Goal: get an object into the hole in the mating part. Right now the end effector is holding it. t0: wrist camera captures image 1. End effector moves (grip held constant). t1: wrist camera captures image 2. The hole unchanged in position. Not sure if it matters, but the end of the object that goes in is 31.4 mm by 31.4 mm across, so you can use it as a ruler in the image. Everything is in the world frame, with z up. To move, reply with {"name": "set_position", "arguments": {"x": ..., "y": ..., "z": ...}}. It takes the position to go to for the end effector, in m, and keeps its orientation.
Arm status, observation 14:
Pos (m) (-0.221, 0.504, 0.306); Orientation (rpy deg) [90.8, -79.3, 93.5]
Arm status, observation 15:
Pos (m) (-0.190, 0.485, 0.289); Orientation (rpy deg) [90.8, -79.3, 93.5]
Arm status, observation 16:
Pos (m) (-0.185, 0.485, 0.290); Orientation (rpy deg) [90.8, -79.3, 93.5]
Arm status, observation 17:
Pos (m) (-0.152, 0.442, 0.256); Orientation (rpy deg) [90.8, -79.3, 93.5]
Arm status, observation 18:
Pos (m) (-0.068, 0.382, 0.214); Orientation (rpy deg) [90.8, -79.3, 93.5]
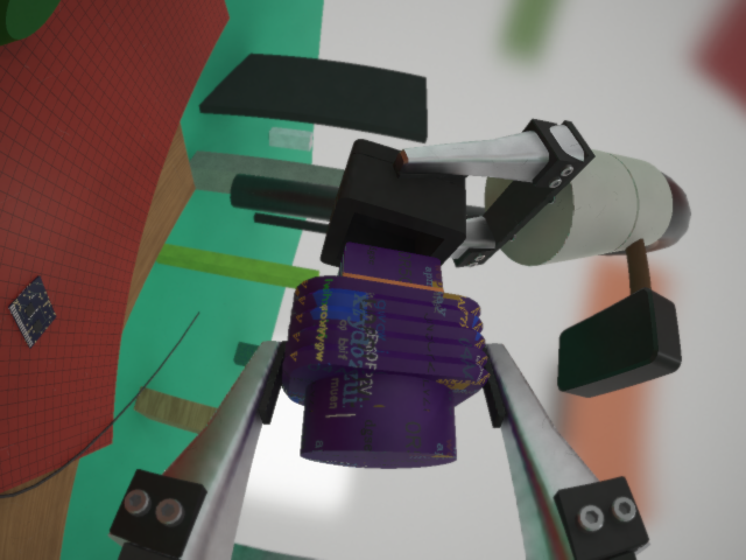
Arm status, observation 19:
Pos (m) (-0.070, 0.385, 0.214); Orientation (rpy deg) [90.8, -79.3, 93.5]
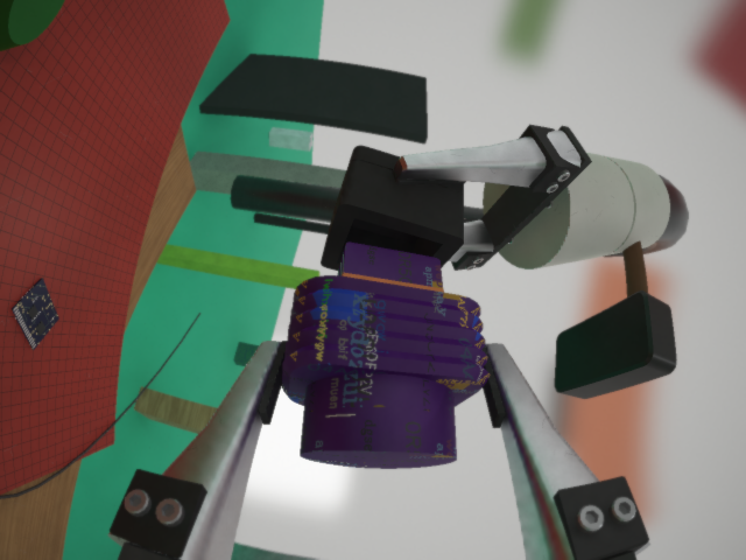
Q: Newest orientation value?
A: [90.8, -79.3, 93.5]
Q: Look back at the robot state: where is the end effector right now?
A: (-0.070, 0.385, 0.214)
